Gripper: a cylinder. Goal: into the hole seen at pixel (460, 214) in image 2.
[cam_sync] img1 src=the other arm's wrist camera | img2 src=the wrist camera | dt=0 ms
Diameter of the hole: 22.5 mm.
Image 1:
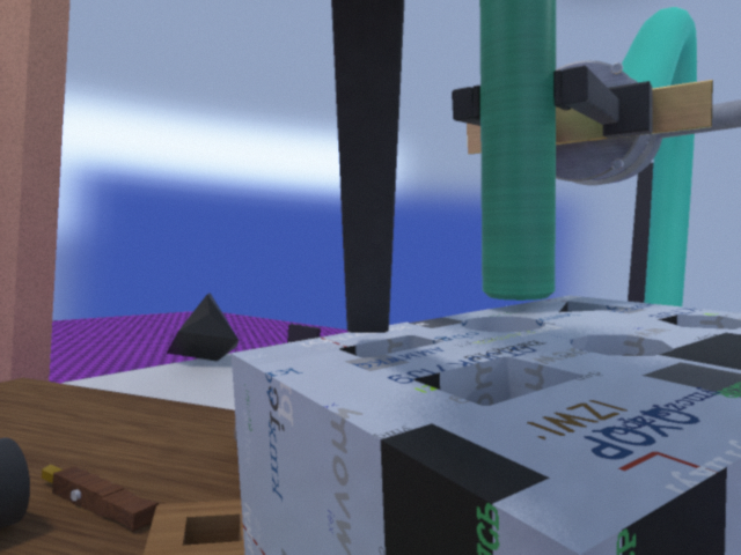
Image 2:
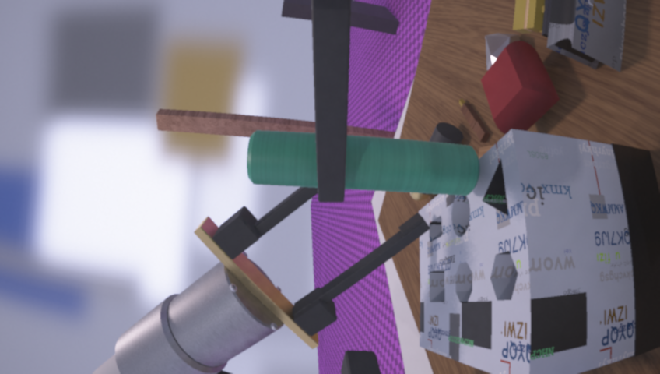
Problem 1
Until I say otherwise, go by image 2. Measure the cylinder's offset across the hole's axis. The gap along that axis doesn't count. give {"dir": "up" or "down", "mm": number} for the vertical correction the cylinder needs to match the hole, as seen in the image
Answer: {"dir": "down", "mm": 20}

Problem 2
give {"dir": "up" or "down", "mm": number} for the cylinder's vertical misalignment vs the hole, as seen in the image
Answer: {"dir": "up", "mm": 20}

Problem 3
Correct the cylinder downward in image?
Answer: Yes

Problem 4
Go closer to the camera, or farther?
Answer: Farther.

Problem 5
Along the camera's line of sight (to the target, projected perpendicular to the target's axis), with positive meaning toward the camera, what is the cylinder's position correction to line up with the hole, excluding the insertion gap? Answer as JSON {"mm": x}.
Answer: {"mm": -17}

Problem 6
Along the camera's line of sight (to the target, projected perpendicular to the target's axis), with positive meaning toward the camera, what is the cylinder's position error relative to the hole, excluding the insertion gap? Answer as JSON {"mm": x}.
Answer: {"mm": 17}
